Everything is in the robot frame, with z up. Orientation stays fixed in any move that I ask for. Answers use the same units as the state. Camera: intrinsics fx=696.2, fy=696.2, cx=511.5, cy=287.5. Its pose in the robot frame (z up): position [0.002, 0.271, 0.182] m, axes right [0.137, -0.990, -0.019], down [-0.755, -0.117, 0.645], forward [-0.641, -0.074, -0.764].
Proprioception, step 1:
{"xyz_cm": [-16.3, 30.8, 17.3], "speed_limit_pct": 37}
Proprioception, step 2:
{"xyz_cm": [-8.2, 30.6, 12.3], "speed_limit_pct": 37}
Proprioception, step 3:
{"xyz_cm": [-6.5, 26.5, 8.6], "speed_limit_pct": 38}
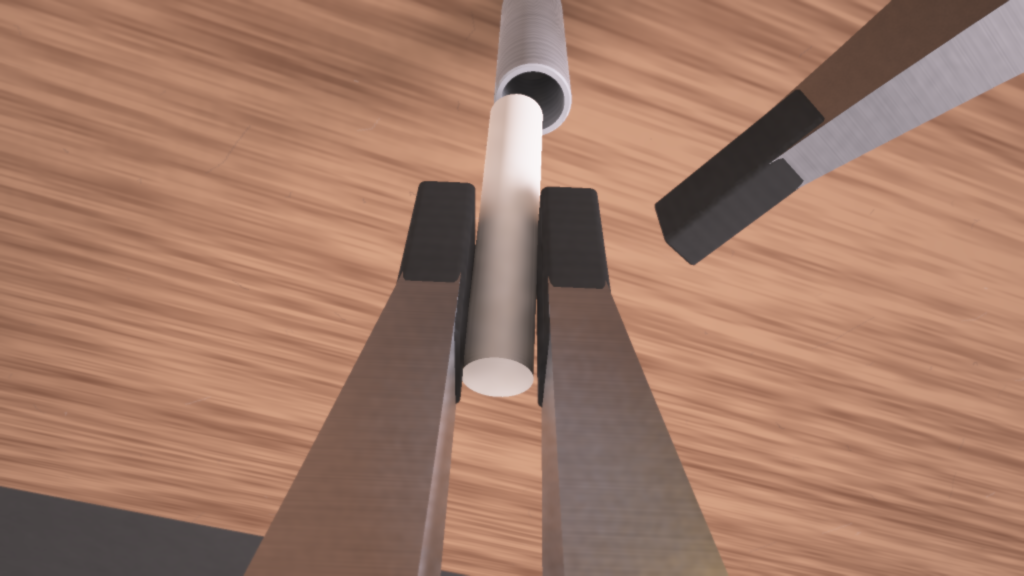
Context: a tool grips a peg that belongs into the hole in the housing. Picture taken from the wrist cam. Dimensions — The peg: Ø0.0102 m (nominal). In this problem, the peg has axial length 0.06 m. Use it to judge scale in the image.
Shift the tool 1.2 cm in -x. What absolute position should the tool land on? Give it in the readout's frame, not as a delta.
[-7.7, 26.5, 8.6]
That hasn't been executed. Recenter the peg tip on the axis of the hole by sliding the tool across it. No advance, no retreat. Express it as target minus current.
[0.2, -0.3, 0.0]
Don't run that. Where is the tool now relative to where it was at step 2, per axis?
[1.7, -4.1, -3.7]
